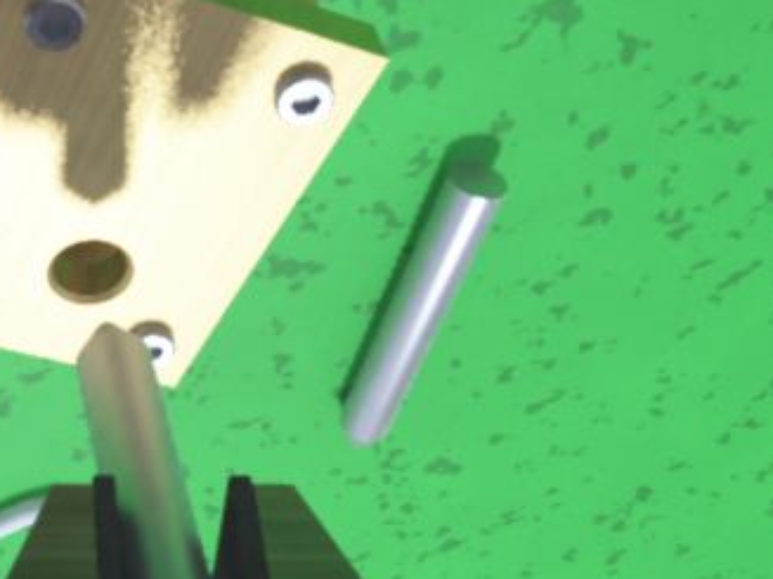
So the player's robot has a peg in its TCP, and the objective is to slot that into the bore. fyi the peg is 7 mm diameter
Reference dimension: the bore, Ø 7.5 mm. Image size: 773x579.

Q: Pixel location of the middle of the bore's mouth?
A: (90, 273)

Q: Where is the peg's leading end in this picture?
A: (106, 329)

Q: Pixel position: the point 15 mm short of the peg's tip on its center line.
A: (133, 446)

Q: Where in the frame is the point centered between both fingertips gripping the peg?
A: (165, 526)

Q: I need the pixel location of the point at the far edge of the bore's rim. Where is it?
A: (94, 300)

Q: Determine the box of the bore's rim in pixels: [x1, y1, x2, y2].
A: [53, 244, 128, 300]

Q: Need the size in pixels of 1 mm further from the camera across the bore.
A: 7.4

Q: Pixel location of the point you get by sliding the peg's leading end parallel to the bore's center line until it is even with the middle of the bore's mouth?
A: (96, 252)

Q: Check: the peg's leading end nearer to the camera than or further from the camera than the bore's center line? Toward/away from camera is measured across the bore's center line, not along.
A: nearer

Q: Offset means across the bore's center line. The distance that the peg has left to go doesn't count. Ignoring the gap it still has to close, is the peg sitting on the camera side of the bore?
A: Yes

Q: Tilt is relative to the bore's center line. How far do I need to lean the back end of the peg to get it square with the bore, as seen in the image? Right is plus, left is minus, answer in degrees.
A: -4°

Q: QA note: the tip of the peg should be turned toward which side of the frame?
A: Right
